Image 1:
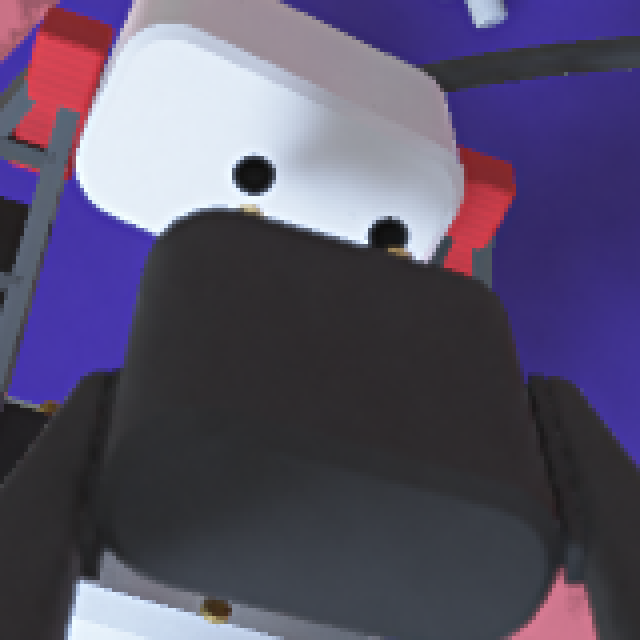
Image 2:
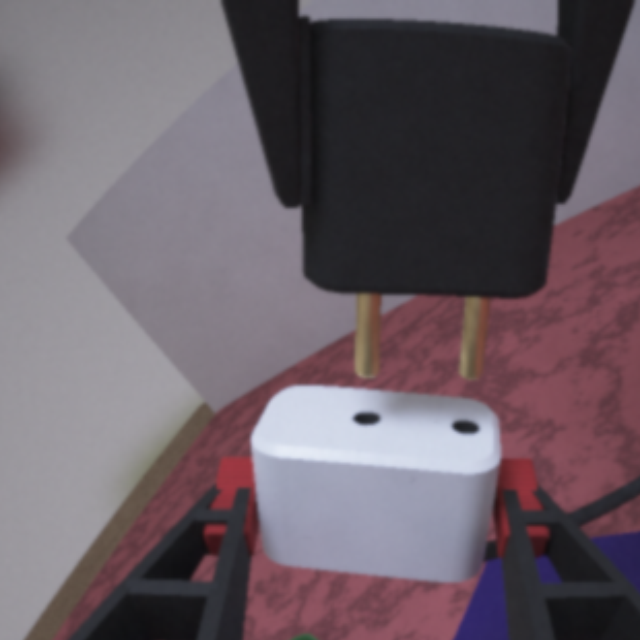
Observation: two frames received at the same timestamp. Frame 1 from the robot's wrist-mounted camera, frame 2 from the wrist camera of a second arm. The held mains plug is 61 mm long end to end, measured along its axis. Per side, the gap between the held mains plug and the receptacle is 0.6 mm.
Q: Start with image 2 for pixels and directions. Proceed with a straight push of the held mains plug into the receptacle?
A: No. Twist the held mains plug 8.7° clockwise, as seen from its tail end. Then push it straight in.
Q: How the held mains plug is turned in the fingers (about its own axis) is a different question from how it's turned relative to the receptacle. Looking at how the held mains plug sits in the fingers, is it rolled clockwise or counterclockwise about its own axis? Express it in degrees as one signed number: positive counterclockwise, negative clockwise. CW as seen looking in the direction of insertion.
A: -16.5
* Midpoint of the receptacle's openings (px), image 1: (322, 206)
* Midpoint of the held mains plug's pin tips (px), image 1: (323, 240)
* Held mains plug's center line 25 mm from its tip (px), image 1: (326, 341)
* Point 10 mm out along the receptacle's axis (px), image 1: (322, 240)
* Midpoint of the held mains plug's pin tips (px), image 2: (419, 374)
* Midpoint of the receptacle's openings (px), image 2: (416, 422)
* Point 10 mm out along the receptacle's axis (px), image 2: (419, 375)
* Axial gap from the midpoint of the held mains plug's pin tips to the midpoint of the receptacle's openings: 10.2 mm
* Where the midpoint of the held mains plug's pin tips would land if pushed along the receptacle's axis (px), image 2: (416, 422)
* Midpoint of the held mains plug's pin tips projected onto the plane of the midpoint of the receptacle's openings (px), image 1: (322, 205)
